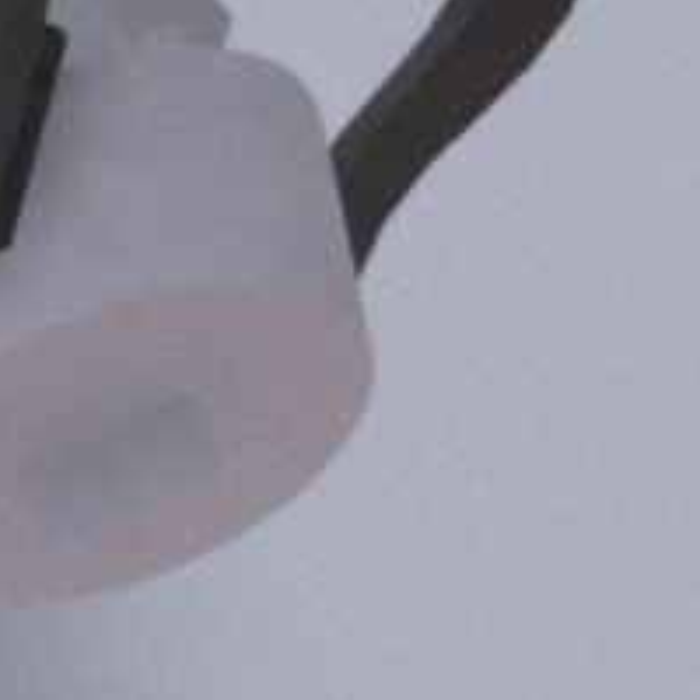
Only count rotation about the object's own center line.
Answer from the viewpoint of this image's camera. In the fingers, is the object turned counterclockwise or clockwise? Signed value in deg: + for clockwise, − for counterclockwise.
5

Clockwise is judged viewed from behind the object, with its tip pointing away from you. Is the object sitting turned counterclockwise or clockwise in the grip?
counterclockwise

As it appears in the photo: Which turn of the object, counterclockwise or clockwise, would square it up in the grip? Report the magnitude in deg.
counterclockwise, 5°
